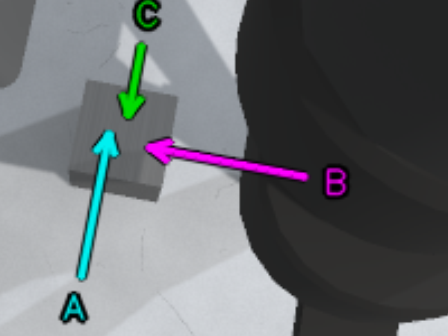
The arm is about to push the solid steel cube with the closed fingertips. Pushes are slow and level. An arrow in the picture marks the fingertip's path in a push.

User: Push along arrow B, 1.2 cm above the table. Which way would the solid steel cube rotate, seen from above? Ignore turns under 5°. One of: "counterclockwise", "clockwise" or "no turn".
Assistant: no turn
